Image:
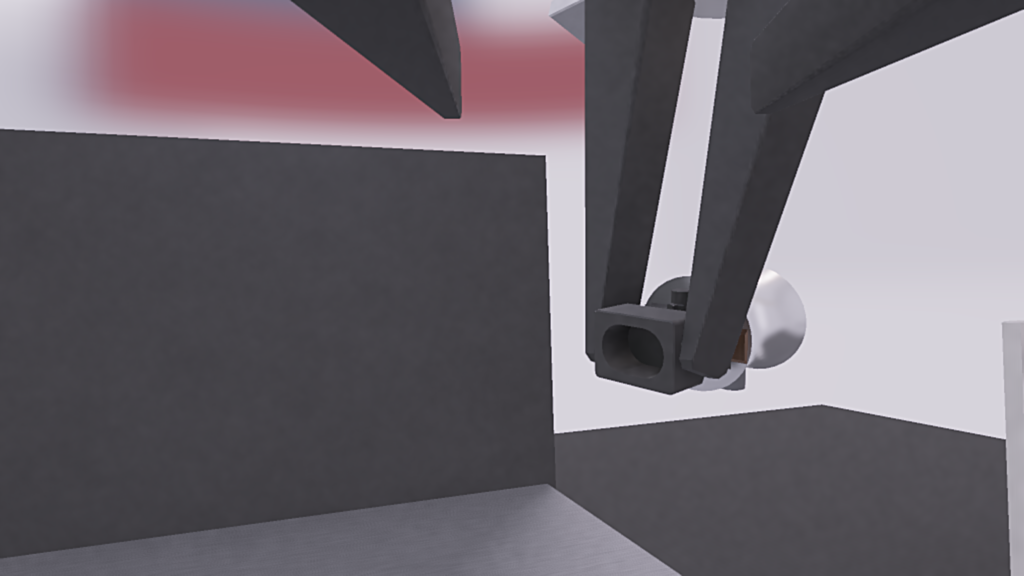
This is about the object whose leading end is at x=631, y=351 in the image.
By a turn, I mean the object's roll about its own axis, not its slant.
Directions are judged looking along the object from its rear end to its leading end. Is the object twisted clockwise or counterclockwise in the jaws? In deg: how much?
7° counterclockwise

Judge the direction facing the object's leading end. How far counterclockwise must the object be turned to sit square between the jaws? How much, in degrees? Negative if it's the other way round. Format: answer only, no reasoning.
7

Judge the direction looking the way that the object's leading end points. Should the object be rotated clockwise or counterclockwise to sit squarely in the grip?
Clockwise
